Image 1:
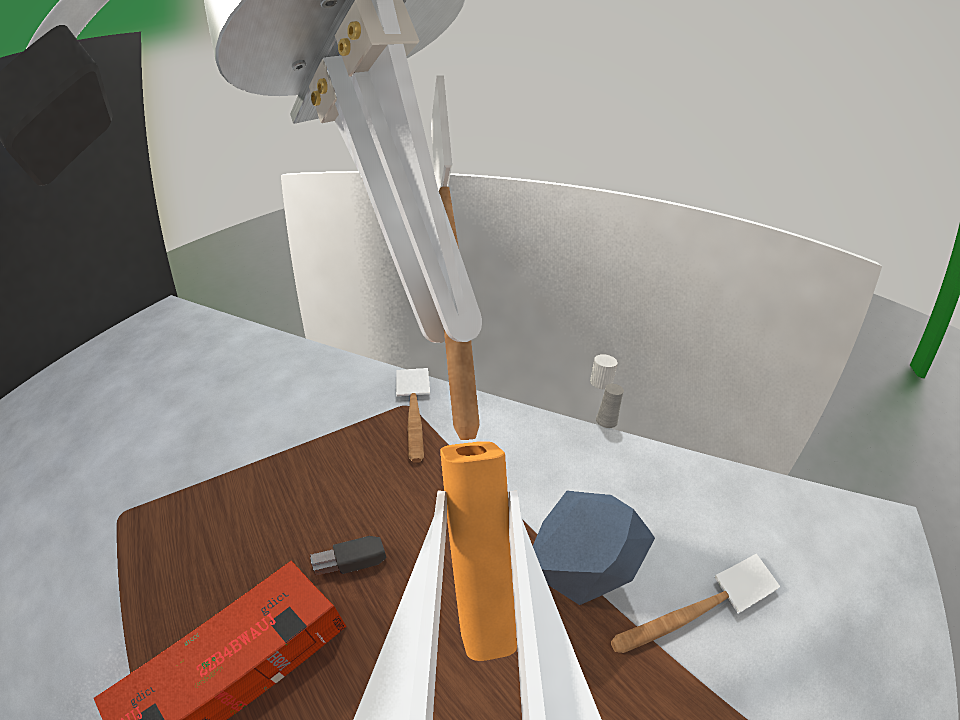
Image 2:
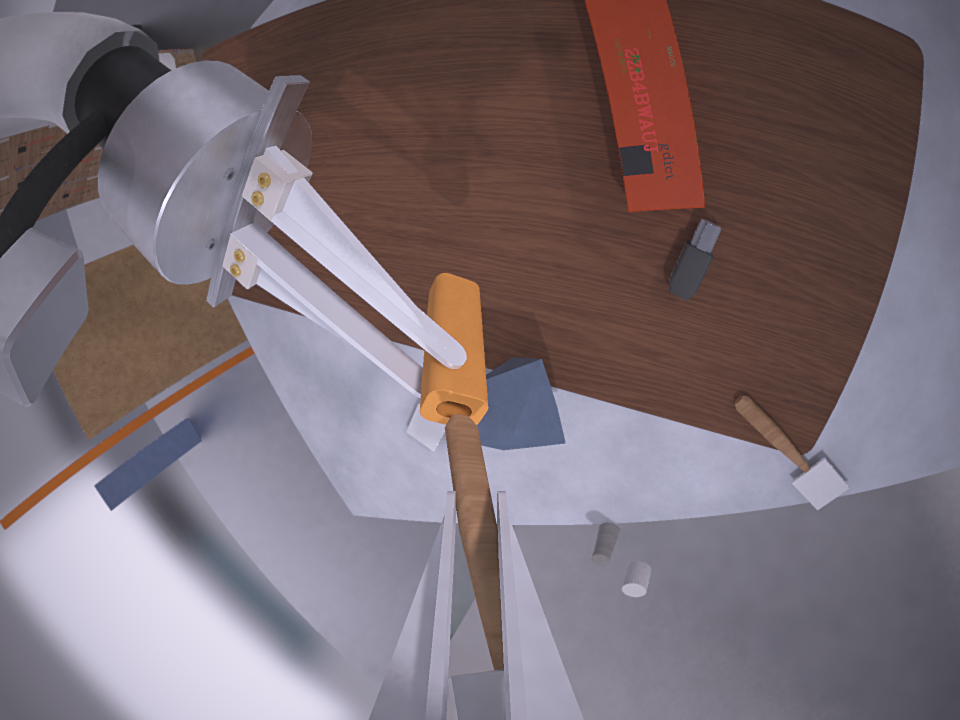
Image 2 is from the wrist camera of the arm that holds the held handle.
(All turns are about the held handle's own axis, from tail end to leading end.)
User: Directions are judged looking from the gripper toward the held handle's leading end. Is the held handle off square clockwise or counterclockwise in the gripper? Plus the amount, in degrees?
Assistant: 25.2 deg clockwise
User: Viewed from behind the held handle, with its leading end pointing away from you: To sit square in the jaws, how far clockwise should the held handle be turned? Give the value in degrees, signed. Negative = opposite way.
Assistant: -25.2
